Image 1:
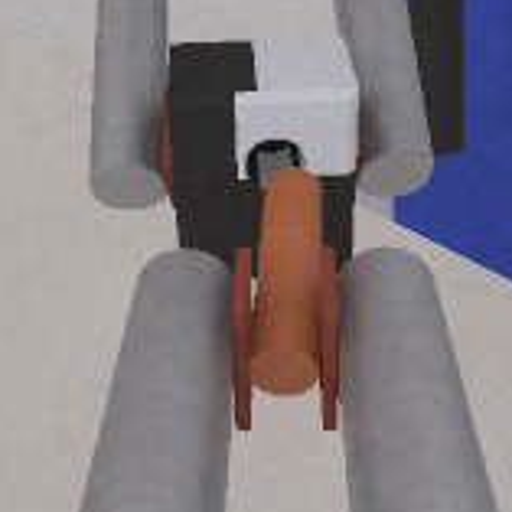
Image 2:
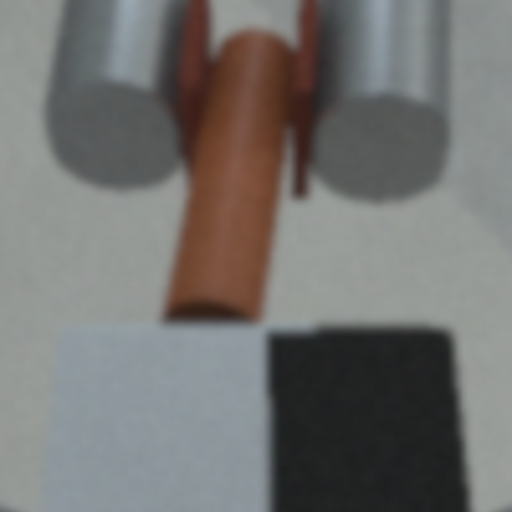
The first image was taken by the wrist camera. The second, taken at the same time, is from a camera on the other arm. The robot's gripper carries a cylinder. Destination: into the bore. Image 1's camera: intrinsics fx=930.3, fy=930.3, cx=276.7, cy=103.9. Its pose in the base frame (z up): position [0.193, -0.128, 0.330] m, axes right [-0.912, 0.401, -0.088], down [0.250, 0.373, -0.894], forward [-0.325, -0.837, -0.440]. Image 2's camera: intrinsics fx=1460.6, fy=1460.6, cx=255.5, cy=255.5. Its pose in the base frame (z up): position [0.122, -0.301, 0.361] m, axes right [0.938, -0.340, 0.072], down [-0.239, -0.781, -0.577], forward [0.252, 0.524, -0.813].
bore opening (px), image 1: (275, 164)
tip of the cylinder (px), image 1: (293, 190)
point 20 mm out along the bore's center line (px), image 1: (284, 243)
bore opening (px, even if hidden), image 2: (236, 406)
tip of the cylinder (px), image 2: (209, 332)
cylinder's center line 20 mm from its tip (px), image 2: (239, 167)
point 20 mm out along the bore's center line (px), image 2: (238, 219)
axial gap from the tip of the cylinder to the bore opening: 7 mm
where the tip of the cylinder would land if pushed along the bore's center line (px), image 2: (208, 406)
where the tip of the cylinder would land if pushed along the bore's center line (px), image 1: (289, 163)
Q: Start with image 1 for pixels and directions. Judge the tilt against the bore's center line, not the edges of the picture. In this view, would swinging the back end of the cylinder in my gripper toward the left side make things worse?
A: Yes
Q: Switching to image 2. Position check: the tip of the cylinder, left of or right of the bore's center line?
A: left
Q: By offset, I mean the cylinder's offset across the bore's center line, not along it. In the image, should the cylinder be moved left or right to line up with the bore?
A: Right
